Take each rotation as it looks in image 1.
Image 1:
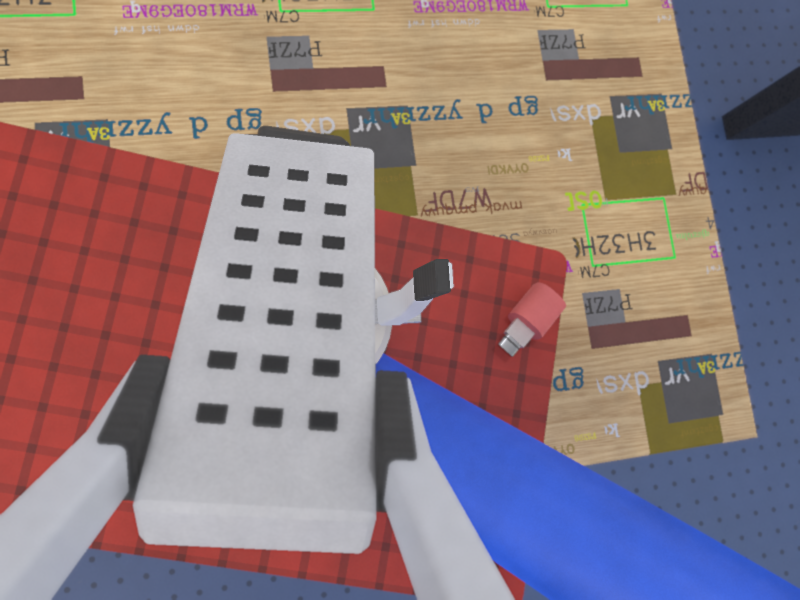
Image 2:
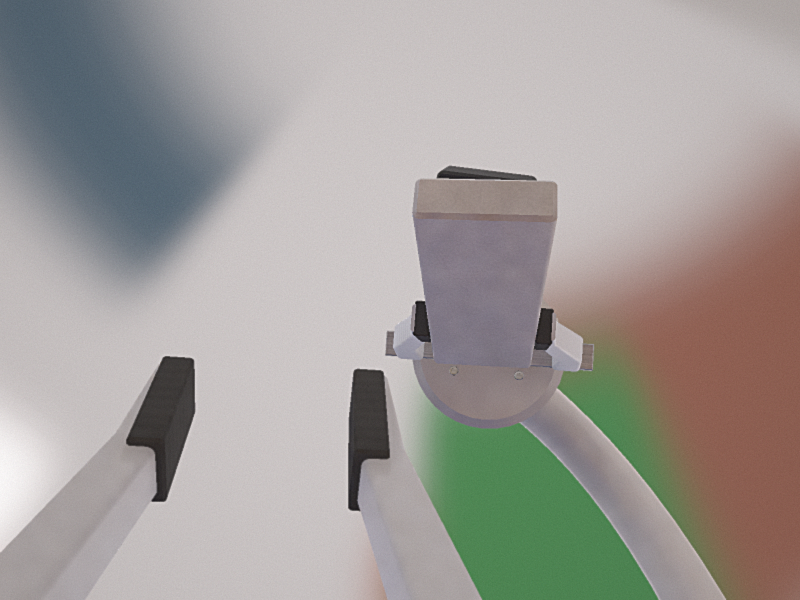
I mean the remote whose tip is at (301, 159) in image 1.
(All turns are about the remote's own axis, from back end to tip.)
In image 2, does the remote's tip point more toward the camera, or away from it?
toward

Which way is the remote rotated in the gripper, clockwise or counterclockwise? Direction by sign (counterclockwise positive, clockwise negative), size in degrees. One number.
-1
